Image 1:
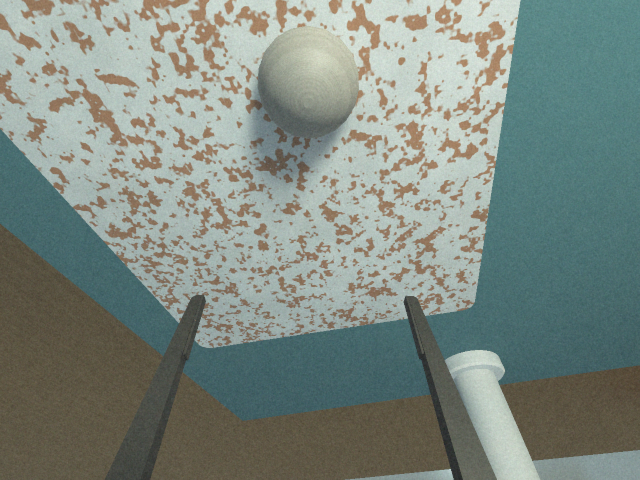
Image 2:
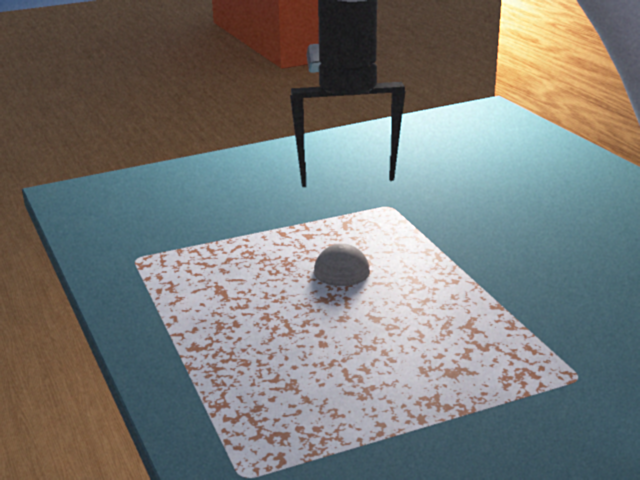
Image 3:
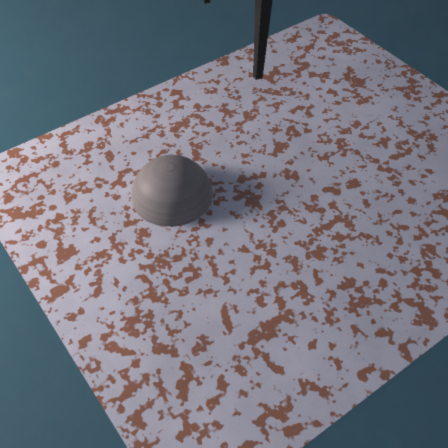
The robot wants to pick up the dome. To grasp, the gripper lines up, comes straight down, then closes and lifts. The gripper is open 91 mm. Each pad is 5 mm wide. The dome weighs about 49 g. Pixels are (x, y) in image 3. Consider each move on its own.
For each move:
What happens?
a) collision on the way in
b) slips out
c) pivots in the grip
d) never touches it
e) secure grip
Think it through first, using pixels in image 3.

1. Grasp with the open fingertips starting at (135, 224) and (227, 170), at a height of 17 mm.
Way in: clear.
The fingers overlap it by 12 mm from their tips.
They meet a corner or a slope.
That's too steep for friction to hold.
Answer: b

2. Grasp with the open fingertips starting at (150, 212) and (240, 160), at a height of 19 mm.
Way in: clear.
The fingers overlap it by 10 mm from their tips.
They meet a corner or a slope.
That's too steep for friction to hold.
Answer: b

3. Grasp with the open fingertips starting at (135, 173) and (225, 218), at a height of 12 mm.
Way in: clear.
The fingers overlap it by 22 mm from their tips.
Width at the pads: 61 mm
Once gripped, the pads press on it about 25° from head-on.
Weight: about 49 g
Center of mass: (171, 184), 5 mm horizontally from the middle of where it's gripped
The pads can hold that.
Answer: e
